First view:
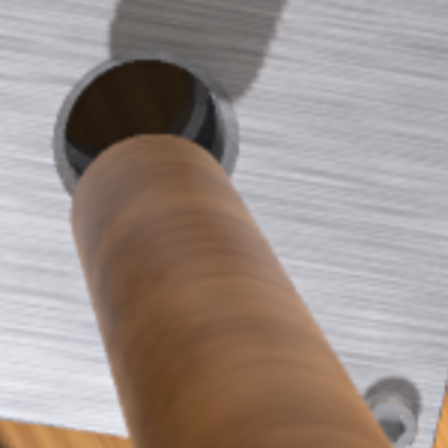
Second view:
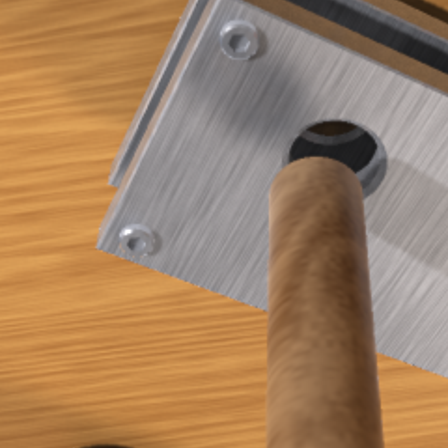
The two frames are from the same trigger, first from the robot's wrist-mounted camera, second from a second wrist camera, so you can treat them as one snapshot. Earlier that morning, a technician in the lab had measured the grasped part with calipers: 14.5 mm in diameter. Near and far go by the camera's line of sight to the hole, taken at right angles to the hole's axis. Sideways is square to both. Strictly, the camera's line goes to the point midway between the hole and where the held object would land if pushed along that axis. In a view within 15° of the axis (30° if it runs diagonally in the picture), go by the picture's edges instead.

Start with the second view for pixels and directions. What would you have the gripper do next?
Shift the grasped part 3.2 mm right and 1.8 mm to the far side. Then slide it straight in.
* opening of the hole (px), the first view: x=146, y=142
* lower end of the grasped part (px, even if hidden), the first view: x=150, y=208
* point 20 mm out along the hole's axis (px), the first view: x=175, y=201
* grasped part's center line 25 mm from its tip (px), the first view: x=190, y=300
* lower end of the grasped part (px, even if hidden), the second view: x=315, y=188
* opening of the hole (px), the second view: x=334, y=164
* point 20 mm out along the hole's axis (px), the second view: x=338, y=237
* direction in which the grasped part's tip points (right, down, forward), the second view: [-0.02, -0.65, 0.76]
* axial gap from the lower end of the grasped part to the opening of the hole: 9.5 mm
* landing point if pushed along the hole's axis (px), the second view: x=314, y=155
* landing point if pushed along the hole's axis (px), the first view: x=138, y=180
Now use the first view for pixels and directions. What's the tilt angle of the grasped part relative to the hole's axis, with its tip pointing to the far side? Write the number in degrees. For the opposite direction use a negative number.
0
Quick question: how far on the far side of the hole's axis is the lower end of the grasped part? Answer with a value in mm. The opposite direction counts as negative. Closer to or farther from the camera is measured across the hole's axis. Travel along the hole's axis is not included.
3.0
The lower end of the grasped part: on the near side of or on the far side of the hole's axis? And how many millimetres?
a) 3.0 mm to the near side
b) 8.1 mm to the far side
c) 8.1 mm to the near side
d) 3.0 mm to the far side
d
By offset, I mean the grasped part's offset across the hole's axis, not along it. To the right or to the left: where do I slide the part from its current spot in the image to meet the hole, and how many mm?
To the right, 2.1 mm
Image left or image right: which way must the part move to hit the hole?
Image right
